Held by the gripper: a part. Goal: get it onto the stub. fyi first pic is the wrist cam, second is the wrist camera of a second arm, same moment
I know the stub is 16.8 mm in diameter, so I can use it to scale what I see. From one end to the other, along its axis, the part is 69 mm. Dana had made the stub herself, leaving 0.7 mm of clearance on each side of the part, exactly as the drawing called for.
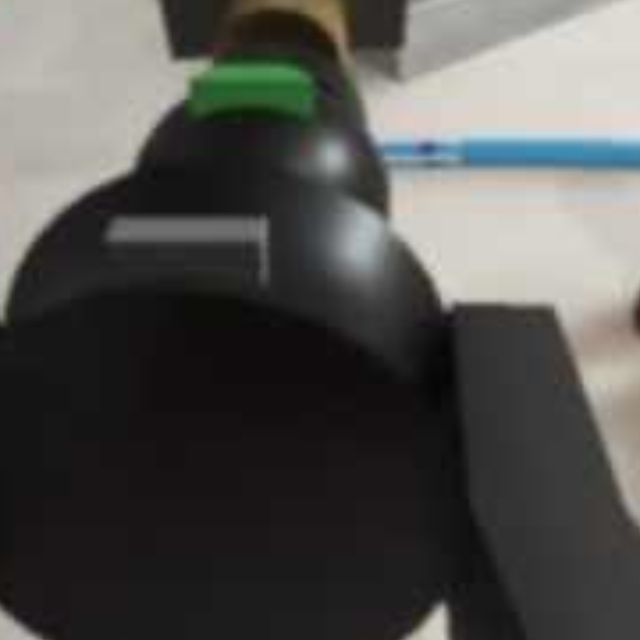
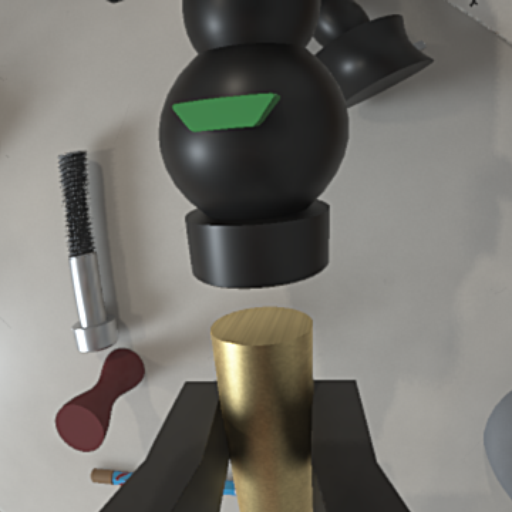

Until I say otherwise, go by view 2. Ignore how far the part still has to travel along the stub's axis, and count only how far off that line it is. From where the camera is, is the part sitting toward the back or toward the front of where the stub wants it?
back
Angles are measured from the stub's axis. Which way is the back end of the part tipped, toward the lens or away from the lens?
Toward the lens
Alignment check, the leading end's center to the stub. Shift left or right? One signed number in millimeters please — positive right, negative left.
-0.3
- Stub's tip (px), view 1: [277, 68]
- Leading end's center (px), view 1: [276, 128]
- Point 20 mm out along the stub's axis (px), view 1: [264, 143]
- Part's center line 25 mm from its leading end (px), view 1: [255, 220]
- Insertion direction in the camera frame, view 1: [0.02, -0.71, 0.70]
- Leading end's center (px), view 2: [260, 263]
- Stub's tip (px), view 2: [261, 323]
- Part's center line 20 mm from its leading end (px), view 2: [254, 141]
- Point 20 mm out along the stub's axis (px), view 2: [255, 200]
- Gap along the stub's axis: 9.3 mm
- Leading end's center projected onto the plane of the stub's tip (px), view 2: [263, 315]
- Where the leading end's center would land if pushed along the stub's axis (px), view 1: [281, 94]
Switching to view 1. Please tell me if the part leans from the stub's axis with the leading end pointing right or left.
Right
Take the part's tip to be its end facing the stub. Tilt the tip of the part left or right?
Left
